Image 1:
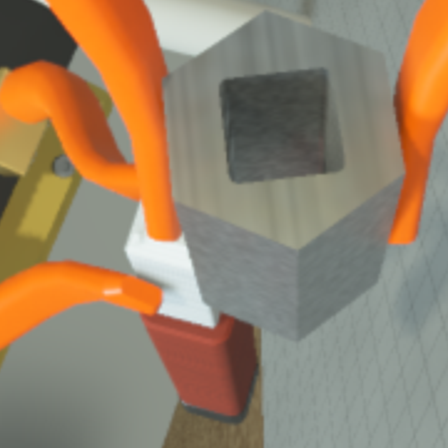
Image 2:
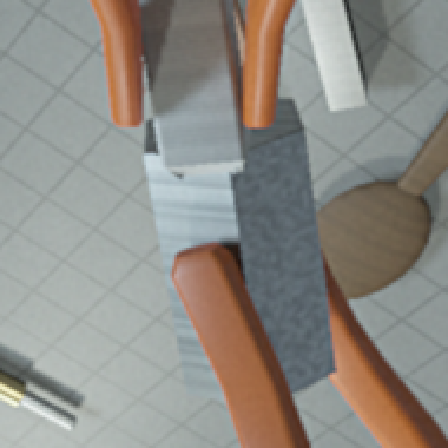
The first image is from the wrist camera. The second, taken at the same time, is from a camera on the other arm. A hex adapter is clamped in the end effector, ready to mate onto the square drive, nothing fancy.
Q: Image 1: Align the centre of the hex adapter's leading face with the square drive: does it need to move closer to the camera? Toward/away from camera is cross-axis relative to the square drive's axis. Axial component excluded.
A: No

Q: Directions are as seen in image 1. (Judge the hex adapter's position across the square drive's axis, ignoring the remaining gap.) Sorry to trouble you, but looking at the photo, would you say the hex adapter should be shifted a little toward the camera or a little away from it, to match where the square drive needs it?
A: away

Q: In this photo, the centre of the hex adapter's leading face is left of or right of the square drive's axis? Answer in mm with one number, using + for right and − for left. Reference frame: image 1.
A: +12

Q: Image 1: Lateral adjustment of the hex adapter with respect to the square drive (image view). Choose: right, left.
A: Left

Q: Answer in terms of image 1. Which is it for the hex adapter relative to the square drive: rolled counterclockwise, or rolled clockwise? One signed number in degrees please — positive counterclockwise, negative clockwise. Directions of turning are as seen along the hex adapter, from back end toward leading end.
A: +22

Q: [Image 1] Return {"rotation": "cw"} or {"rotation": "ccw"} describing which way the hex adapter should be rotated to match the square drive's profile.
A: {"rotation": "cw"}

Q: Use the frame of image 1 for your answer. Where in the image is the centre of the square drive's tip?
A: [173, 219]

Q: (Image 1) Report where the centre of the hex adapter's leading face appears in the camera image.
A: [284, 245]

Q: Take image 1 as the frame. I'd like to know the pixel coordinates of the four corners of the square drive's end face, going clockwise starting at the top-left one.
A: [151, 180], [215, 197], [196, 259], [131, 242]

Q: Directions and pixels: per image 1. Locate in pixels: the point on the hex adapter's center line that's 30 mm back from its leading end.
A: [281, 142]

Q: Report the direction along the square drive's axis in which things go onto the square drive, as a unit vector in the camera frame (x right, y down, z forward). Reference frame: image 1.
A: [0.01, 0.37, 0.93]

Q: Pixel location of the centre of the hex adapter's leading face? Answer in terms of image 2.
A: [221, 123]

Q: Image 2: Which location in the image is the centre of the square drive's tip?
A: [210, 163]

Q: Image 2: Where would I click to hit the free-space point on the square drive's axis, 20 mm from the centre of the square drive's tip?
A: [233, 317]

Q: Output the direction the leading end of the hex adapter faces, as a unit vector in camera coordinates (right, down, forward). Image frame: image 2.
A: [-0.15, -0.95, -0.28]

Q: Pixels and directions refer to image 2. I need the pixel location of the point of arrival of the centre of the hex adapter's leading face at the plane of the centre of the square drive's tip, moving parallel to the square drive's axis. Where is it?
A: [221, 121]

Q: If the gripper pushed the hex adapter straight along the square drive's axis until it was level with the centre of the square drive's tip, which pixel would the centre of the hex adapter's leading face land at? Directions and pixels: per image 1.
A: [284, 246]

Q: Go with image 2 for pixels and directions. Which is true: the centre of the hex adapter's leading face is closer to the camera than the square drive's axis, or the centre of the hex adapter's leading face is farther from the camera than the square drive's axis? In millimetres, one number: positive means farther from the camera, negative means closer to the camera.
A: +13

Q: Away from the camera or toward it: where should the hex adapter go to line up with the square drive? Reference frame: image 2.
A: Toward it
